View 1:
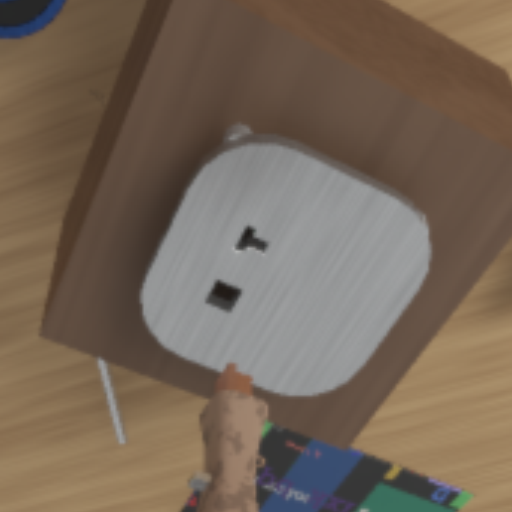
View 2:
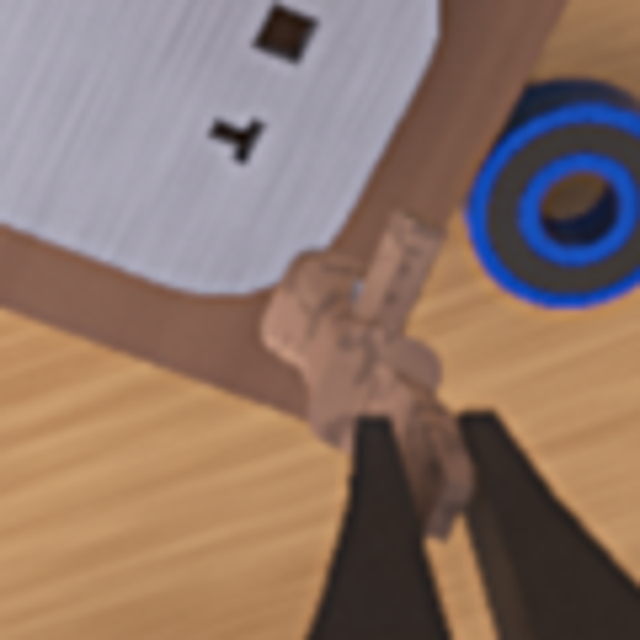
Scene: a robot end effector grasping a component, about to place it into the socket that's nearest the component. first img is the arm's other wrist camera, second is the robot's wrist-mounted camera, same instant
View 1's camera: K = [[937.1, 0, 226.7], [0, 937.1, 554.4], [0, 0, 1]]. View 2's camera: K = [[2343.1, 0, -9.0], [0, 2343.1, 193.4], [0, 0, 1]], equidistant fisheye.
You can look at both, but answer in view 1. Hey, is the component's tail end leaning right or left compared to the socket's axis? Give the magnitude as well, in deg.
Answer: Left, 4°
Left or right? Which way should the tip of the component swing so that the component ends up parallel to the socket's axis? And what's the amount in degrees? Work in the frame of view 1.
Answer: Left, 4°
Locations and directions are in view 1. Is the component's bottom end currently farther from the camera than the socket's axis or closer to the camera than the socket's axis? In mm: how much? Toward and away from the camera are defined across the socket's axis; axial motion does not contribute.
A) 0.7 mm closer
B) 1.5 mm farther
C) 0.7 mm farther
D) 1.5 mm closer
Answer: B
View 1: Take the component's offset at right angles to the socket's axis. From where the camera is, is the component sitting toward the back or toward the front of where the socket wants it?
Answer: back
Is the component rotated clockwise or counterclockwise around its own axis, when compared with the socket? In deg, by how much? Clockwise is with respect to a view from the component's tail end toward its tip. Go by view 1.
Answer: Hard to tell from this view: somewhere between 10° clockwise and 20° counterclockwise. A closer look or another angle would help.
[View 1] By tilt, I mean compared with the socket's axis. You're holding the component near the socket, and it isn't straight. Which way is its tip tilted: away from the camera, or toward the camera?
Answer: toward
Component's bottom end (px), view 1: (236,375)
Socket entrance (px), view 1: (253,243)
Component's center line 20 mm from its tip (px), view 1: (228,482)
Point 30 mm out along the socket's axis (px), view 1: (258,344)
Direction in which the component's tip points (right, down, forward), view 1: [0.06, -0.86, 0.50]
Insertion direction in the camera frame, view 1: [-0.01, -0.75, 0.66]
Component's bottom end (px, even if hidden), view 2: (307,284)
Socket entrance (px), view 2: (234,136)
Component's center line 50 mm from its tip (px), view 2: (436,493)
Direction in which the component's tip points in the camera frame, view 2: [-0.05, -0.24, 0.97]
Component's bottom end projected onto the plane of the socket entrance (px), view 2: (269,120)
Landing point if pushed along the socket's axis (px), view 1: (233,251)
